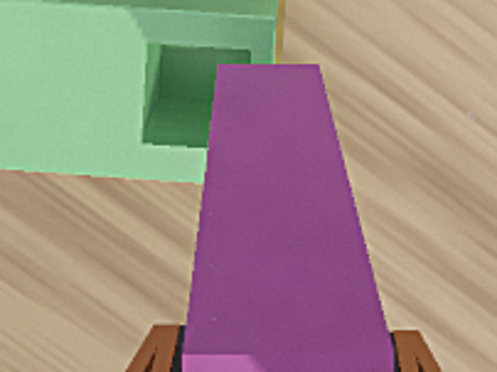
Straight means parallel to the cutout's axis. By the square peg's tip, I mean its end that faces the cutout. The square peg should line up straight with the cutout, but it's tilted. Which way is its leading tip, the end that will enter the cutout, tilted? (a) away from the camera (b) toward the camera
a
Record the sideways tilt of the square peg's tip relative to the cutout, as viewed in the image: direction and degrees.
Left, 2°
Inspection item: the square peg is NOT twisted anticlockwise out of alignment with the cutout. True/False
False
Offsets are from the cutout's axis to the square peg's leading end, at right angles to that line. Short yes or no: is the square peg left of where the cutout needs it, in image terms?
No
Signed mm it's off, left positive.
-18.6 mm
